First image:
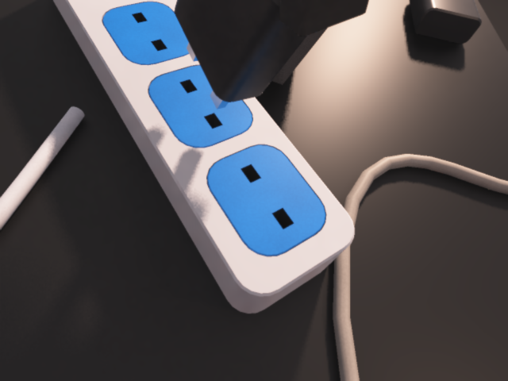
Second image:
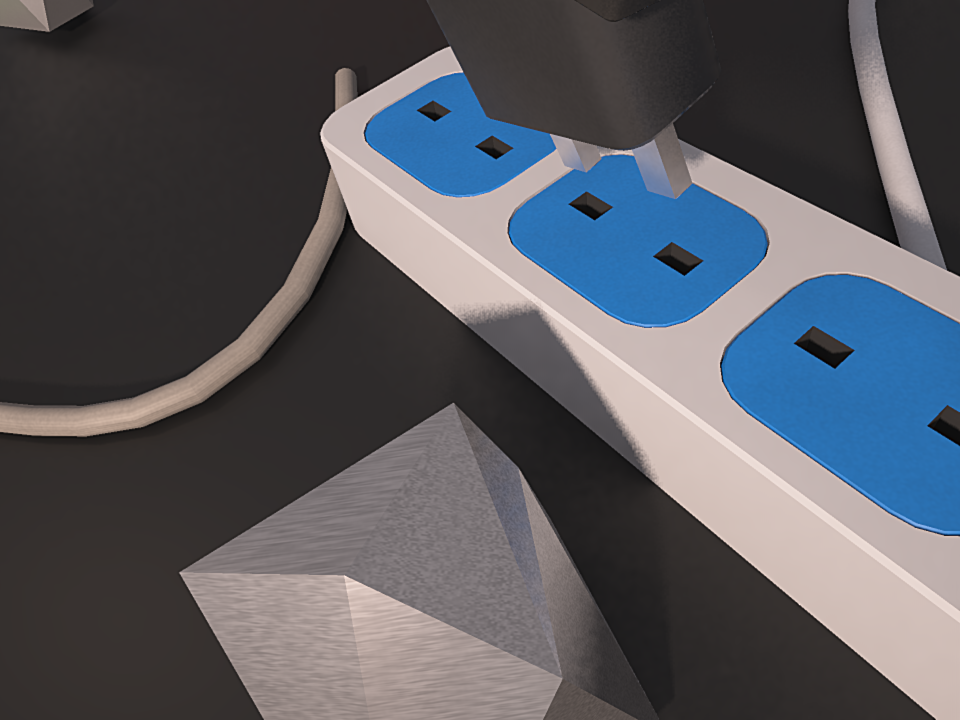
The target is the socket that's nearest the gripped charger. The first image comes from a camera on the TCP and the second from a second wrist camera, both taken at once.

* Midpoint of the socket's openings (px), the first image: (200, 103)
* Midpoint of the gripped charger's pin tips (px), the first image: (205, 78)
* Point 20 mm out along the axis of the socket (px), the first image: (201, 65)
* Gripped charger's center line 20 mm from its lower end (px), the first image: (222, 43)
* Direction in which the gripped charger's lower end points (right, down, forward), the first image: [-0.43, 0.33, 0.84]
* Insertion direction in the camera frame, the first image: [-0.15, 0.50, 0.85]
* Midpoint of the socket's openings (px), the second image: (632, 230)
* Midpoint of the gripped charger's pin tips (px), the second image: (624, 176)
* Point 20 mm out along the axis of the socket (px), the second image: (632, 141)
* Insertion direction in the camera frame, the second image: [0.16, 0.61, 0.78]
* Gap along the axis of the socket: 13.5 mm
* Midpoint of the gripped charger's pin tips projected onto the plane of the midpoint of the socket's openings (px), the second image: (624, 234)
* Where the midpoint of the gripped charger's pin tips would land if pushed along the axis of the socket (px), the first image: (204, 102)

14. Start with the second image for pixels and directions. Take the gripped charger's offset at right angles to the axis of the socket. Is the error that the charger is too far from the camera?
No

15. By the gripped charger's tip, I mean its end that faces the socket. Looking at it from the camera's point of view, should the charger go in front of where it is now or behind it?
behind

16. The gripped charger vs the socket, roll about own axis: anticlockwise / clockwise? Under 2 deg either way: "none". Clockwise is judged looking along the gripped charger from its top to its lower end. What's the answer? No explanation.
none

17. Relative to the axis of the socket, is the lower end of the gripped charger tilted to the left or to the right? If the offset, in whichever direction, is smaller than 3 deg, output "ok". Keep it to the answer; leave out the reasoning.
Right

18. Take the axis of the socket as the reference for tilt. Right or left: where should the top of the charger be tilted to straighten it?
right

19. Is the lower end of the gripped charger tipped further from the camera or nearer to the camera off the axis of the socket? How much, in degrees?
Nearer, 4 deg

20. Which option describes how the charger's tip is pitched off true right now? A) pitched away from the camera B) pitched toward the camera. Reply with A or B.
B

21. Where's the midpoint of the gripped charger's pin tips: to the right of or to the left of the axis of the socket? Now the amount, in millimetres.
Left, 1.4 mm

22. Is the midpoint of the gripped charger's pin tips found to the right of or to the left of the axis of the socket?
Left
